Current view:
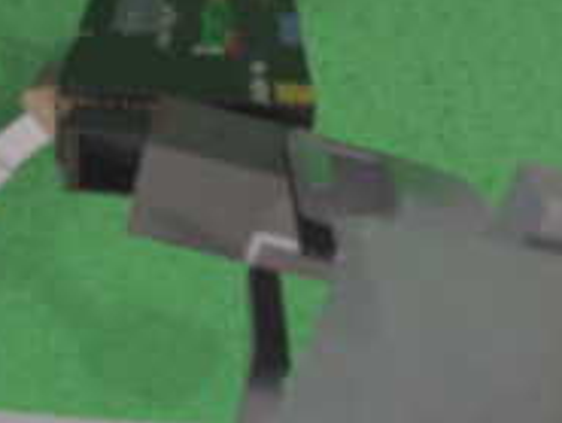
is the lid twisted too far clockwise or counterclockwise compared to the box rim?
clockwise

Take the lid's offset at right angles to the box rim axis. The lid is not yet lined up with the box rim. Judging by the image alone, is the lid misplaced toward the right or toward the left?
Toward the right

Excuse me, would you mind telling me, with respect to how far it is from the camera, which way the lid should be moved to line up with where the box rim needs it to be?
Farther from the camera

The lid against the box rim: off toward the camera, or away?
toward the camera

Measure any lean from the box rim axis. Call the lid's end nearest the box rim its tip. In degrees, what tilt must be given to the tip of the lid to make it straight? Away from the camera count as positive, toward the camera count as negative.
+3°

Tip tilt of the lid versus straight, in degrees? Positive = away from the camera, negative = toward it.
-3°

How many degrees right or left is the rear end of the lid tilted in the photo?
5° left.
